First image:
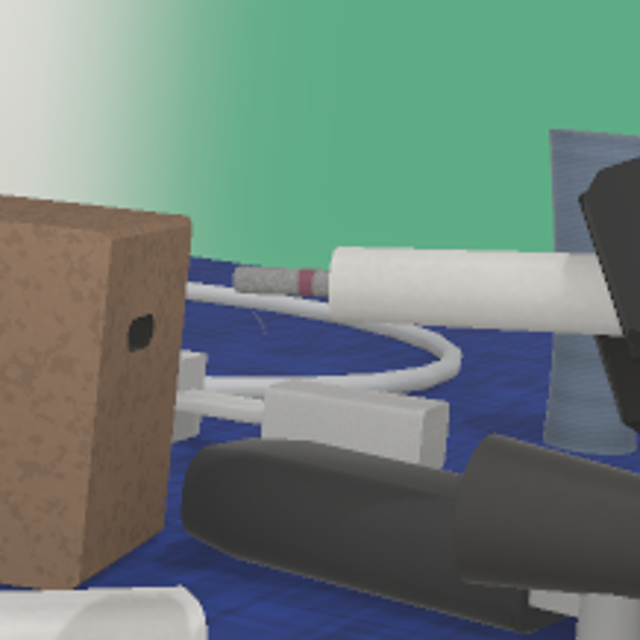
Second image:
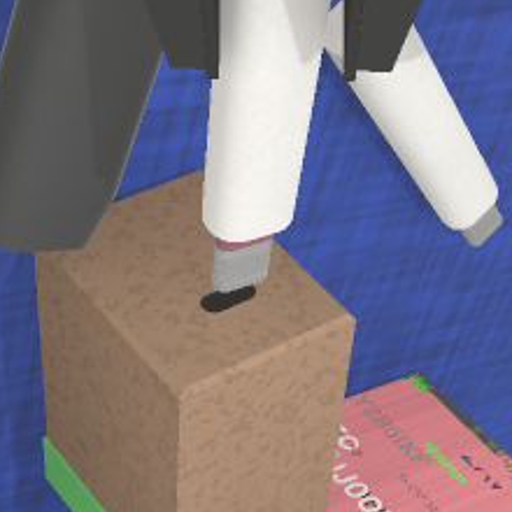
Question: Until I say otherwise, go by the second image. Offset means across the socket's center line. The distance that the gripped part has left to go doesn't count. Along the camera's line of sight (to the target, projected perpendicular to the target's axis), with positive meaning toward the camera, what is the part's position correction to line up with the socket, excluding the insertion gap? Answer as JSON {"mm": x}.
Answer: {"mm": -6.1}
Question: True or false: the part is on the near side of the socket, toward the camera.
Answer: True
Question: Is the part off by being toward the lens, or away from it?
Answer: Toward the lens, 6.1 mm.
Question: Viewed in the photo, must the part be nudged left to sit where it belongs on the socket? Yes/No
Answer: Yes
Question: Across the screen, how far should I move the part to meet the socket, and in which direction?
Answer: 1.0 mm to the left
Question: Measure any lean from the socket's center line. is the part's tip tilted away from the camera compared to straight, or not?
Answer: yes
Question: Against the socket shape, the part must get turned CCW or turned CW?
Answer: CCW
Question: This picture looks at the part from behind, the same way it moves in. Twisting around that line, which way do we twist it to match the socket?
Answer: Counterclockwise.
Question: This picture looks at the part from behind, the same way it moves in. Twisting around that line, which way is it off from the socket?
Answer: Clockwise.
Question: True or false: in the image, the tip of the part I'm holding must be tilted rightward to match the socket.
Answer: True
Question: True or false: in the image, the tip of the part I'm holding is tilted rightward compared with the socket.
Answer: False
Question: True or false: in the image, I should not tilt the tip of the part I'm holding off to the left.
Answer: True
